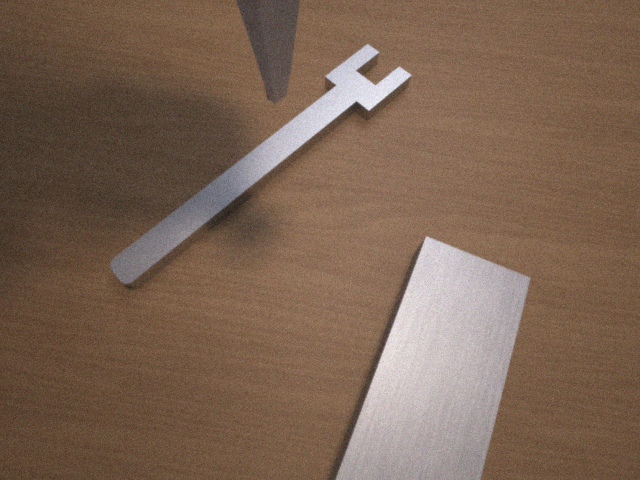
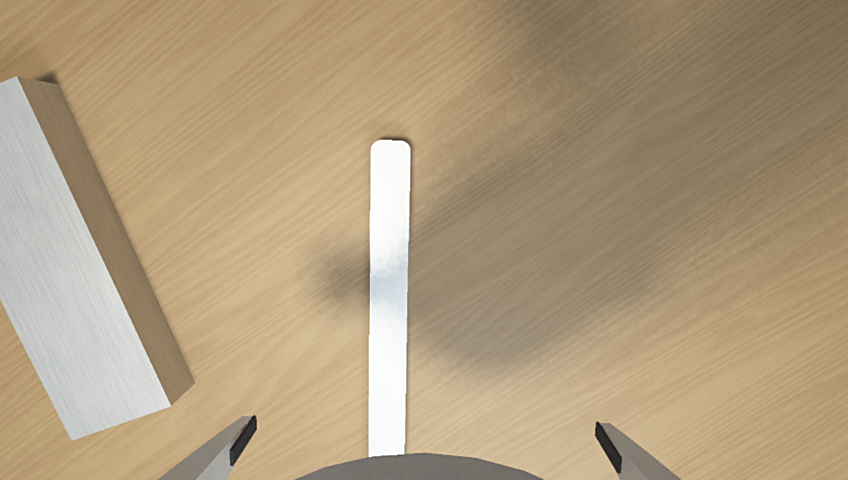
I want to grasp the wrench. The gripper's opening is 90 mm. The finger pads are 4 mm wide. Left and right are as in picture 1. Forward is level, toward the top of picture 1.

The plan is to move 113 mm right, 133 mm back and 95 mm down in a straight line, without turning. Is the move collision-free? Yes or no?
No
